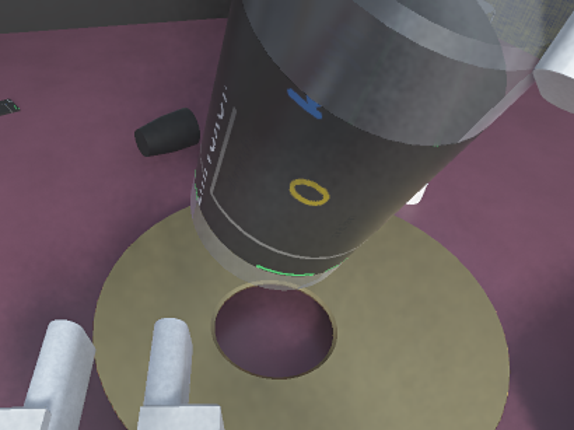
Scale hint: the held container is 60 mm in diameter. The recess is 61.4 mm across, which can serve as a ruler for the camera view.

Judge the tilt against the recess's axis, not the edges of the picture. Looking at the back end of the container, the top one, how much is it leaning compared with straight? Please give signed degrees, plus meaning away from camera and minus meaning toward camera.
-19°

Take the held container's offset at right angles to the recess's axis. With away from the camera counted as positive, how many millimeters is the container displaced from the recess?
-7.5 mm

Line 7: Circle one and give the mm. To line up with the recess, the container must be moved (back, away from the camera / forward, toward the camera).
Back, away from the camera, 7.5 mm

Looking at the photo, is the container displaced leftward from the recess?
Yes

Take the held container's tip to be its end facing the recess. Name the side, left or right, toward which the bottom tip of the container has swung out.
left
